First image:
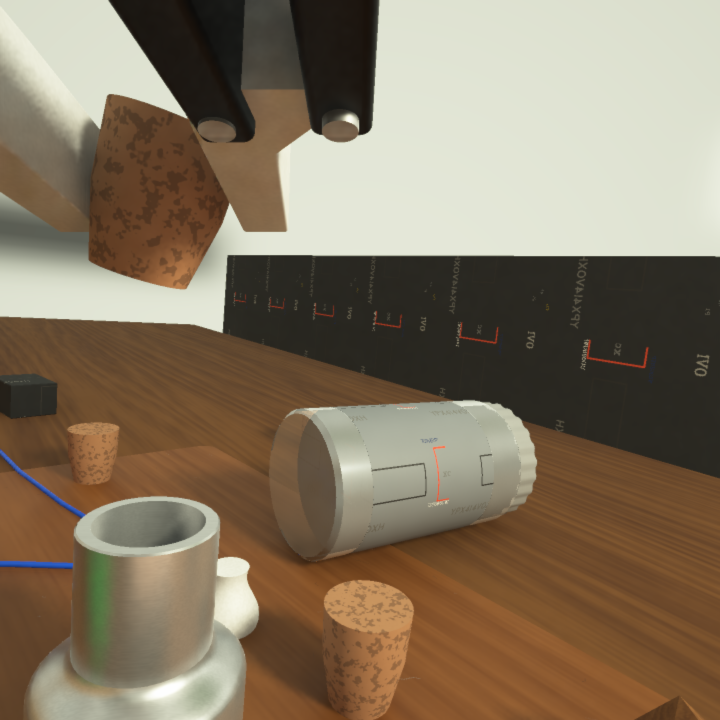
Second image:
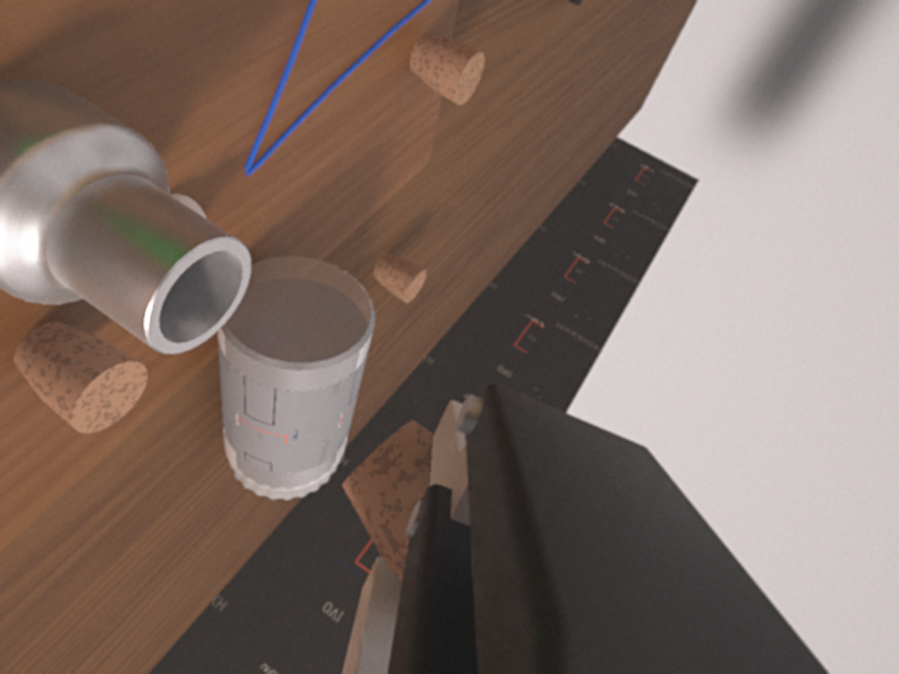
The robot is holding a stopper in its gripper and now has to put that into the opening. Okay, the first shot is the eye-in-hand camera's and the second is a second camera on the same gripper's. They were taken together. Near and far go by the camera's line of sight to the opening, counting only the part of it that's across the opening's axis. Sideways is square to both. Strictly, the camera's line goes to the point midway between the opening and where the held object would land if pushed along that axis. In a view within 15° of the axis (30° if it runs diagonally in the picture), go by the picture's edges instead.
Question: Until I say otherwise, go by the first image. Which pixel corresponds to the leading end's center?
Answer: (139, 273)

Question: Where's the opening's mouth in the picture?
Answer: (150, 521)

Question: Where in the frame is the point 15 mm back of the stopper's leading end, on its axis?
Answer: (160, 197)

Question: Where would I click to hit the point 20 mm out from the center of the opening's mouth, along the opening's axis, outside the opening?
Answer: (154, 436)

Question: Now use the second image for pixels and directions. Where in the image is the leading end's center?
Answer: (378, 452)

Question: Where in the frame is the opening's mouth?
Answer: (203, 297)

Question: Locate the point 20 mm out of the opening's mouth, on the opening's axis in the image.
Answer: (271, 344)

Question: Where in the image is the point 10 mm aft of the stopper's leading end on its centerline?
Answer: (414, 492)

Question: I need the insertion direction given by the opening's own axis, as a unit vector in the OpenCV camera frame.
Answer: [-0.83, -0.53, 0.18]

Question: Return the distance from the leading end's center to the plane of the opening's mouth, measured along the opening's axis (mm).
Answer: 55.6

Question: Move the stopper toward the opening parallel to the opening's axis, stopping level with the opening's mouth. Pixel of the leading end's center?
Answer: (160, 301)

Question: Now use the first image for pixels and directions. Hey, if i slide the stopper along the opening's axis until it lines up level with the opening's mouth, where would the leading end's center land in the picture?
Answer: (127, 549)

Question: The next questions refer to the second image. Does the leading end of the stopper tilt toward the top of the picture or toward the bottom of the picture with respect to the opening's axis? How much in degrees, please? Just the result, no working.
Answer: 13° up

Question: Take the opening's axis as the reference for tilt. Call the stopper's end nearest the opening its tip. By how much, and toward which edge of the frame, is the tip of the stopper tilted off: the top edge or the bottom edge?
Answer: 13° toward the top edge

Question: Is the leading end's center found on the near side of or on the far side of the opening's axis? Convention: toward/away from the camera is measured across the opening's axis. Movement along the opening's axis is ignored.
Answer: near side

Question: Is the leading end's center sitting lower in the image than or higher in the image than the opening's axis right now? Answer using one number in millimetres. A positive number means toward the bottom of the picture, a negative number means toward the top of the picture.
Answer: 5.9

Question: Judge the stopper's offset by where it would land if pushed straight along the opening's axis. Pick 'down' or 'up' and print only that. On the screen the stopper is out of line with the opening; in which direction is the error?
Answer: down

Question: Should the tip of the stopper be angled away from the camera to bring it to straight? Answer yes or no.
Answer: yes

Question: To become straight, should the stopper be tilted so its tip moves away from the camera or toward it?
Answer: It should be tilted so its tip moves away from the camera.
